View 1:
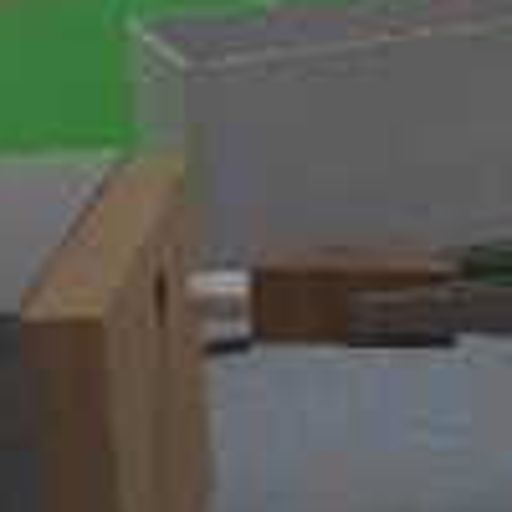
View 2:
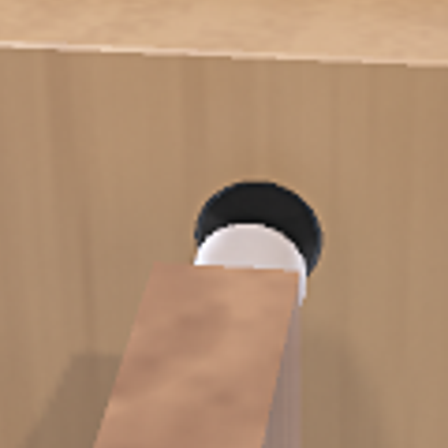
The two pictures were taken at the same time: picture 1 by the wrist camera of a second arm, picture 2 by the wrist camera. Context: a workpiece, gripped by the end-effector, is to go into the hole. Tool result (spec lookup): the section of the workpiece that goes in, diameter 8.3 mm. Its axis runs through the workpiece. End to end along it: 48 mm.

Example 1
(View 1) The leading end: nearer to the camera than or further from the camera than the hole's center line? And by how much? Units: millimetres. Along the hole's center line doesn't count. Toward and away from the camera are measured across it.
nearer, 0.1 mm
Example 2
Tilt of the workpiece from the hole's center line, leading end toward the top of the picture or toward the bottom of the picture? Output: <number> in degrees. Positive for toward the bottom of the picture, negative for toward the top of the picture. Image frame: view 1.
-2.5
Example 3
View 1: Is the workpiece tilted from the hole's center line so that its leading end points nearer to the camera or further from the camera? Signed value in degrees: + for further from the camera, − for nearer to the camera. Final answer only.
1.3
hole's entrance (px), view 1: (161, 298)
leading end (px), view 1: (190, 296)
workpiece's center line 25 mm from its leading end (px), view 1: (327, 298)
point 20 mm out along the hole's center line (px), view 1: (270, 295)
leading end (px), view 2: (251, 270)
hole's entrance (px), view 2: (258, 238)
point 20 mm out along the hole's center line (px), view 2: (231, 376)
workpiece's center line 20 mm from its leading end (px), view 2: (212, 424)
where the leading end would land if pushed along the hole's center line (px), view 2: (257, 236)
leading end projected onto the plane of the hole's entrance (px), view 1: (161, 297)
